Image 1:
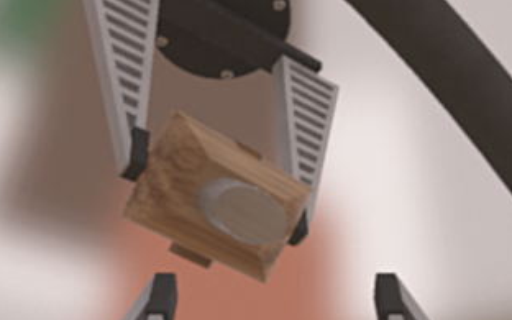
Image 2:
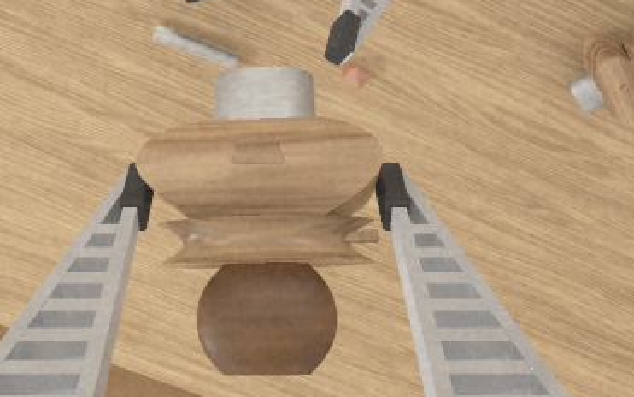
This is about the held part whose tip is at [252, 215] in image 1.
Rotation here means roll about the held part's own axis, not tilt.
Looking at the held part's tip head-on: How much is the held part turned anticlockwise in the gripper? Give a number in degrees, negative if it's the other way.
-5
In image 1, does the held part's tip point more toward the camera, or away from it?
toward
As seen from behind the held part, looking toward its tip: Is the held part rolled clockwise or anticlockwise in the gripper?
anticlockwise
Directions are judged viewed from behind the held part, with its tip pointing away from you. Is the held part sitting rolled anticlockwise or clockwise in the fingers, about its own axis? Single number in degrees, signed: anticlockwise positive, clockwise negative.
5
